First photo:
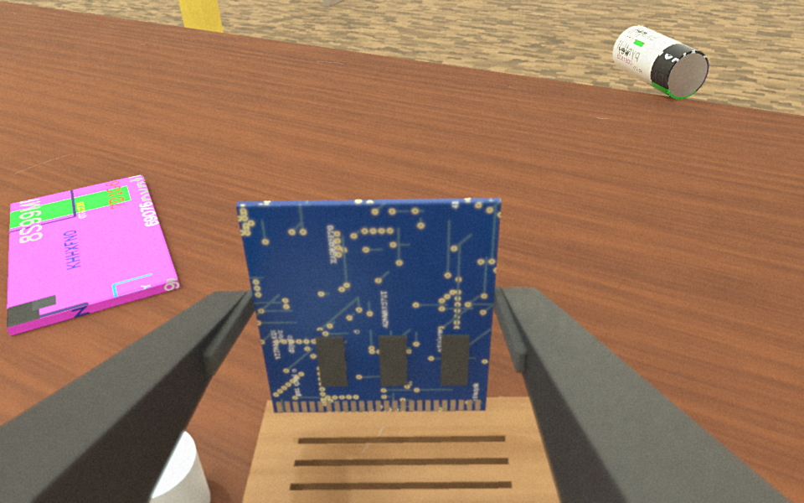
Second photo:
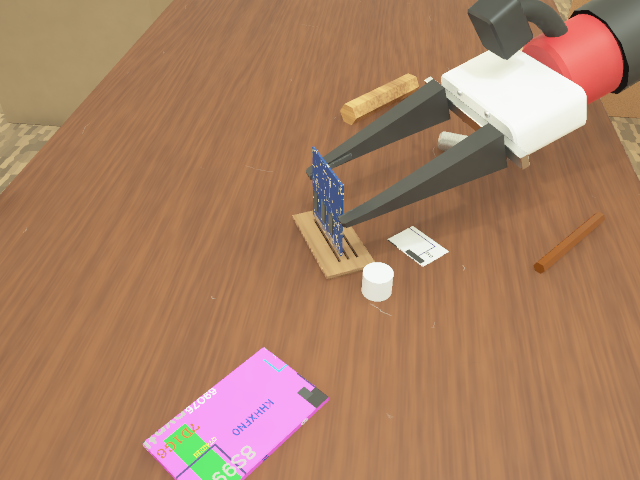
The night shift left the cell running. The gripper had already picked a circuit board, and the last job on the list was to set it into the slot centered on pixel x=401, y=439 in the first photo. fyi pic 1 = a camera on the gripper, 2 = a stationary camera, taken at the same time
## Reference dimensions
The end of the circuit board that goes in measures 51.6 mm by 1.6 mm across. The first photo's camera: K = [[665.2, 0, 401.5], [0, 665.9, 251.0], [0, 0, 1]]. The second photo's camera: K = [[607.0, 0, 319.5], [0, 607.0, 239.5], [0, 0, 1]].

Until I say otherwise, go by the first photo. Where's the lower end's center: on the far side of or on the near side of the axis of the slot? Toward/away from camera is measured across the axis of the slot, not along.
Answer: far side
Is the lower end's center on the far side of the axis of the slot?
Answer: yes
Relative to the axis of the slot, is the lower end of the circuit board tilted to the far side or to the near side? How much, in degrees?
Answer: 0°
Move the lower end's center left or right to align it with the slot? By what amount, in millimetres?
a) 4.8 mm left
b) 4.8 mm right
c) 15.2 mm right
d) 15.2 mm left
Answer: b
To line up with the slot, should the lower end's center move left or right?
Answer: right
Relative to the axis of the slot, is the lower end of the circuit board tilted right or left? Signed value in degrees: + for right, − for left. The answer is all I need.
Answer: -1
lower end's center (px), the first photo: (379, 409)
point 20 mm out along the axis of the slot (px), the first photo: (398, 382)
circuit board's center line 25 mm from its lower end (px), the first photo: (375, 332)
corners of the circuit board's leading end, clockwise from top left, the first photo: (277, 408), (482, 406), (483, 411), (276, 413)
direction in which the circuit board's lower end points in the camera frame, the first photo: [0.02, 0.83, 0.56]
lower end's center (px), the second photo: (327, 234)
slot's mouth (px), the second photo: (326, 239)
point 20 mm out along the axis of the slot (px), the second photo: (326, 218)
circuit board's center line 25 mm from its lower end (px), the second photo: (327, 206)
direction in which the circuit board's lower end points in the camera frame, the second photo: [0.00, 0.77, 0.64]
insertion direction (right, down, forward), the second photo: [0.00, 0.76, 0.65]
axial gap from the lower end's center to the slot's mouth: 9.1 mm
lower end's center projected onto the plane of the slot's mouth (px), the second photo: (327, 244)
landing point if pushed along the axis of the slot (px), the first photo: (381, 434)
